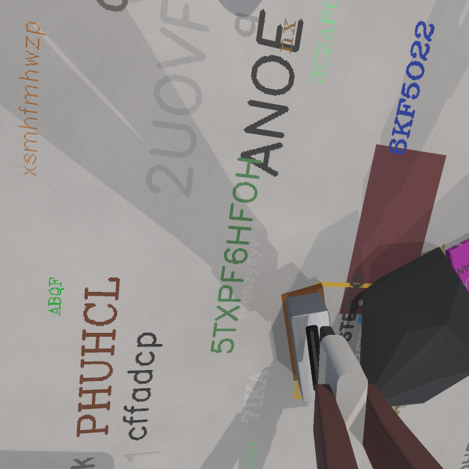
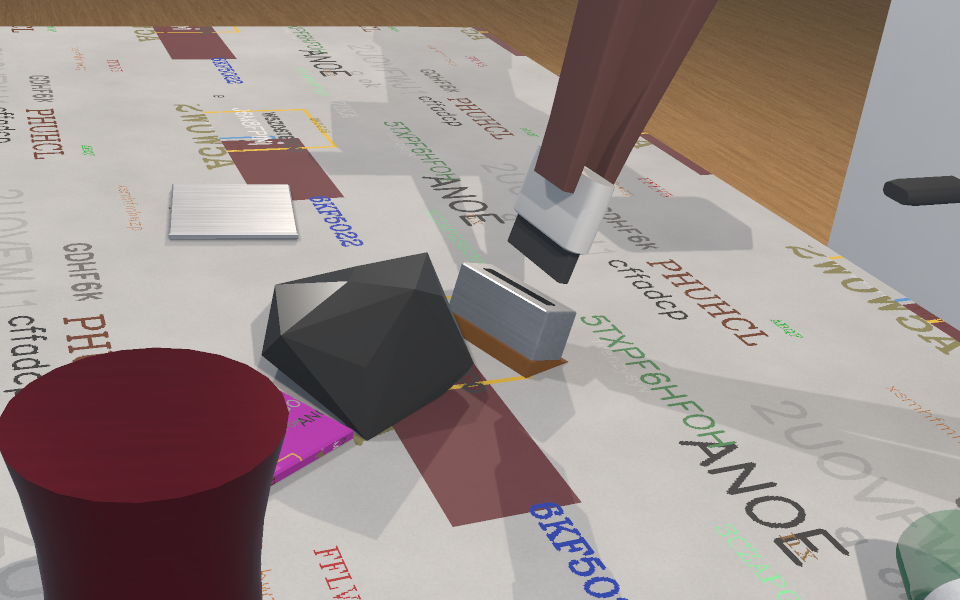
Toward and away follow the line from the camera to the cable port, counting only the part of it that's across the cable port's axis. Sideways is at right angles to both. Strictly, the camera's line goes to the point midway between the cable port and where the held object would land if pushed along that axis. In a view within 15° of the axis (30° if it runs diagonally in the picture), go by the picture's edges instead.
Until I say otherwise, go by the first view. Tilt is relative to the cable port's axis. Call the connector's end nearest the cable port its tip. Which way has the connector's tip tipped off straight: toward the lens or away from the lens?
Away from the lens, by 5°.

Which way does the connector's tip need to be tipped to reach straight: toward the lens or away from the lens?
Toward the lens, by 5°.

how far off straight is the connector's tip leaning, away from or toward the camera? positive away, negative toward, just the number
+5°

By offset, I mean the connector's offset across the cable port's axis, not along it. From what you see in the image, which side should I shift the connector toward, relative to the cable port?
The left

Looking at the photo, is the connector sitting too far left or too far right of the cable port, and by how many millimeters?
Too far right, 2.2 mm

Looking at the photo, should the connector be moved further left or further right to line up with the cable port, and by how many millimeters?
Further left, 2.2 mm

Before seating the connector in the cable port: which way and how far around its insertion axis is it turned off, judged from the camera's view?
clockwise 10°

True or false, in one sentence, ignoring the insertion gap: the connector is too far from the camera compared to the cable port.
False, it is not too far from the camera.
